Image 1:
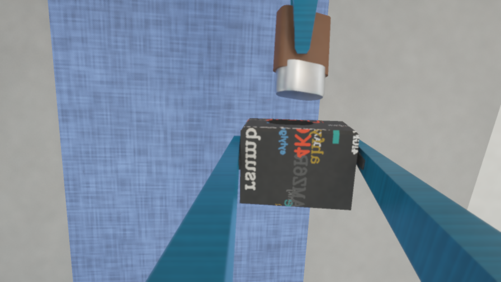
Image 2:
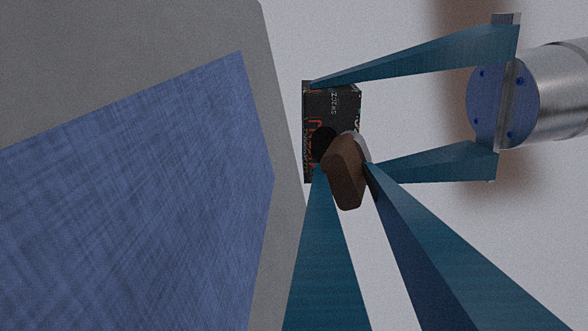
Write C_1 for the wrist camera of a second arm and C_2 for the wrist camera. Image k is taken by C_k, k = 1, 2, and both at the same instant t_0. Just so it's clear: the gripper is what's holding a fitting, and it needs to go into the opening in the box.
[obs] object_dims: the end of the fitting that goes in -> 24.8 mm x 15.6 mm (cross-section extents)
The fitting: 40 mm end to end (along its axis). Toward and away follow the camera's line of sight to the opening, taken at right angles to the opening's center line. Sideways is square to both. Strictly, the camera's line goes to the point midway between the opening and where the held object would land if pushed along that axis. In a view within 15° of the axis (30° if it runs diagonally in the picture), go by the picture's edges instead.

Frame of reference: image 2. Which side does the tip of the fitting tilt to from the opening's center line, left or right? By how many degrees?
Right, 17°
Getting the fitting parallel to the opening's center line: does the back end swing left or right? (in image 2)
Right
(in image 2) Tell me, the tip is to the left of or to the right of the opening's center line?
Right
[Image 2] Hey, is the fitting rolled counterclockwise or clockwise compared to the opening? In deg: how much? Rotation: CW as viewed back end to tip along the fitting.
Counterclockwise, 24°
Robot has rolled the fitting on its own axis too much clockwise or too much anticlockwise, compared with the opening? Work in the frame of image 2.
anticlockwise
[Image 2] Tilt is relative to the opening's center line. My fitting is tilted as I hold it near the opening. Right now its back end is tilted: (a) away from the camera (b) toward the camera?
b
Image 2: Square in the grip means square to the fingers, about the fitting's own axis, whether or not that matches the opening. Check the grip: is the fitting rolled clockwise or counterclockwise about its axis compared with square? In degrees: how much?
Counterclockwise, 24°
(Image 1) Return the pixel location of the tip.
(299, 95)
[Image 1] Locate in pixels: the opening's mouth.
(290, 122)
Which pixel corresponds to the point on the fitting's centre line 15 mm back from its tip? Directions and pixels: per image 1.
(301, 65)
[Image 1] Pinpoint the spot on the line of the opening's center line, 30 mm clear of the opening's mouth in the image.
(293, 65)
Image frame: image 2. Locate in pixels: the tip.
(354, 151)
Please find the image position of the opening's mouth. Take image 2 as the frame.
(324, 147)
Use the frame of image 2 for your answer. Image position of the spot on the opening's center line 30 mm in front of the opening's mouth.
(330, 168)
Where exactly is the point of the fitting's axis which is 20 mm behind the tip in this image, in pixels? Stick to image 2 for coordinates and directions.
(348, 165)
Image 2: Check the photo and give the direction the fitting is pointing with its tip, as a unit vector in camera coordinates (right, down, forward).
[0.31, -0.38, 0.87]
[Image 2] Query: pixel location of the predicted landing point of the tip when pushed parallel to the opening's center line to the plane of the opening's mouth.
(349, 141)
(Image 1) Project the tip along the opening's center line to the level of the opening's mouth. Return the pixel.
(297, 127)
